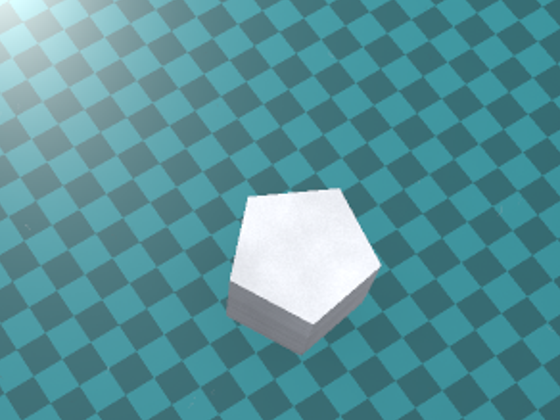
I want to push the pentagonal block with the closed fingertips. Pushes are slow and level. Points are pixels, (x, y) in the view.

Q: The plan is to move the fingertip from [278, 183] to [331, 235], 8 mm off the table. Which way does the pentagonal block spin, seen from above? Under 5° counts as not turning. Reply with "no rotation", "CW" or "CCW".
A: CW
